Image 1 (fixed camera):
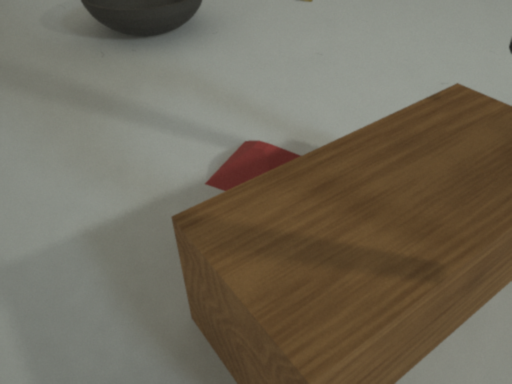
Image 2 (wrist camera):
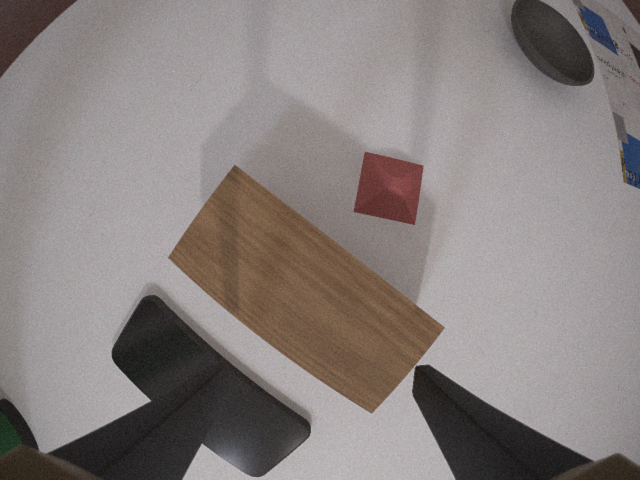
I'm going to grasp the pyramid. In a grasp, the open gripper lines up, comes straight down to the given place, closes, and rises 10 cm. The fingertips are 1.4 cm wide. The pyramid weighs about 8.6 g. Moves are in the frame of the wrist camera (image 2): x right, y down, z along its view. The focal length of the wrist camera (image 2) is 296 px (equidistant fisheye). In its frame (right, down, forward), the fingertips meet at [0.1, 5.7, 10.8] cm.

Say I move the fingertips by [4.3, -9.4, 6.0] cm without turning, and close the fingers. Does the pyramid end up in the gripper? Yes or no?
No

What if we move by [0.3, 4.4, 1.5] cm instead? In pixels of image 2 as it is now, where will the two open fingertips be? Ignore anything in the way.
[252, 438] and [401, 439]

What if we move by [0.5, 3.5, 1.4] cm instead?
[254, 425] and [407, 425]
